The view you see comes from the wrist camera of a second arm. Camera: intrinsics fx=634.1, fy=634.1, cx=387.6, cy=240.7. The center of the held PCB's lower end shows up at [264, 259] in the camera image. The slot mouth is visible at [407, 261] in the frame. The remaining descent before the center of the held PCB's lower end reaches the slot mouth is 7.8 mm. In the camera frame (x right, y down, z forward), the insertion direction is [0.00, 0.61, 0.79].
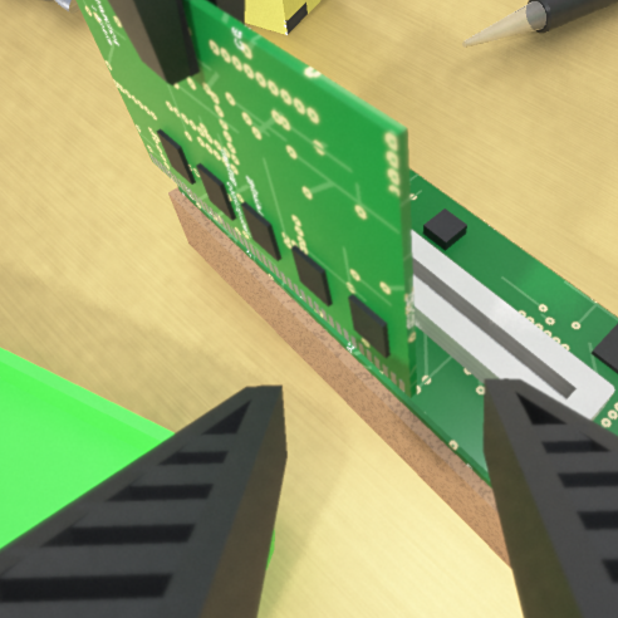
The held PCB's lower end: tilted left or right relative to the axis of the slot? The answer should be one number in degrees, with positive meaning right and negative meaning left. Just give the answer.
2.7

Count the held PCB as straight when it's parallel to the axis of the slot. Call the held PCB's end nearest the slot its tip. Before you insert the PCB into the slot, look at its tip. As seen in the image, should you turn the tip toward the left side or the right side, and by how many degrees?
The left side, 2.7 degrees

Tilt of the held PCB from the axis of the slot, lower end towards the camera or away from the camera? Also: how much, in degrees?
towards, 1.2 degrees

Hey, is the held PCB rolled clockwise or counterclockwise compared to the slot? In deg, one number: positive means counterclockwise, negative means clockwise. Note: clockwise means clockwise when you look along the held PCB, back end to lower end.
0.0

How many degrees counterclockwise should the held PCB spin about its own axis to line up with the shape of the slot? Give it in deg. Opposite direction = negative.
0.0

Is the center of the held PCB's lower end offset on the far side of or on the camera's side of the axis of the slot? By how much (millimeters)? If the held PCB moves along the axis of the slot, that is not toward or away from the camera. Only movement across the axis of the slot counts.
camera's side, 1.3 mm

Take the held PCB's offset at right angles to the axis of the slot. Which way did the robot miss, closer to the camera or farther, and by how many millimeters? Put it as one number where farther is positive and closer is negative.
-1.3 mm

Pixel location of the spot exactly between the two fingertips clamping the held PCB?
[196, 62]

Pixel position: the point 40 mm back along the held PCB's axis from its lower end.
[210, 100]

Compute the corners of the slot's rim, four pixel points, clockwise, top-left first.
[278, 164], [289, 157], [575, 387], [564, 399]

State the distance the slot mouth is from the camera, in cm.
13.7 cm

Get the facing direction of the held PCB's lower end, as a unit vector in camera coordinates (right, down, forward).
[0.05, 0.63, 0.78]

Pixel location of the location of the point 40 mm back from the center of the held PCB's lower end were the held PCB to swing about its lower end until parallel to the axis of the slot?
[222, 103]

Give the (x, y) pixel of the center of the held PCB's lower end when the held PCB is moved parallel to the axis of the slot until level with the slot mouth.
[270, 281]

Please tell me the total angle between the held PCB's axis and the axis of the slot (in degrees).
2.9 degrees
